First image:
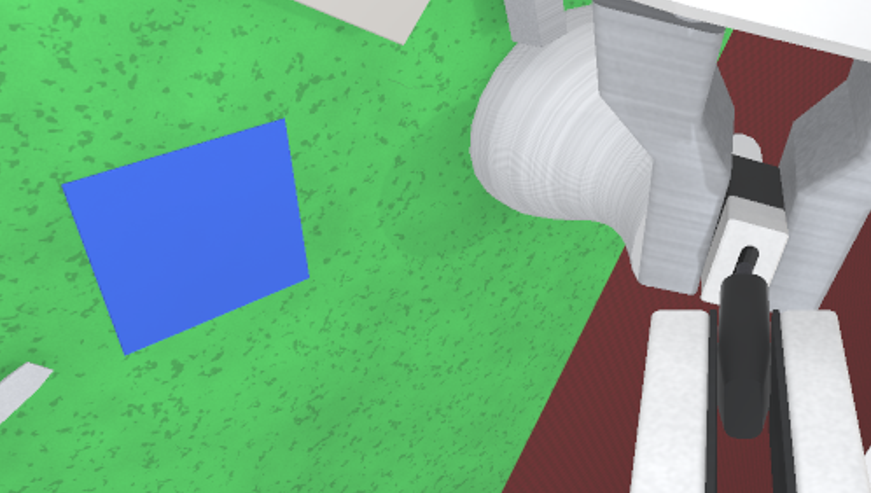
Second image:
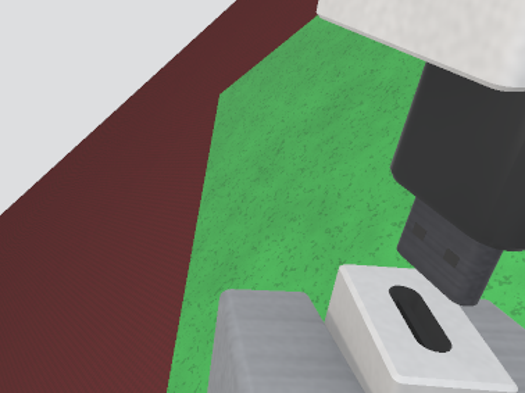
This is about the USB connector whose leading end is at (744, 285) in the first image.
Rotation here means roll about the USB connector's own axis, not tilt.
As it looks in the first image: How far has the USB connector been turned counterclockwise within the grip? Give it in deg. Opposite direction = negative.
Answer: 0
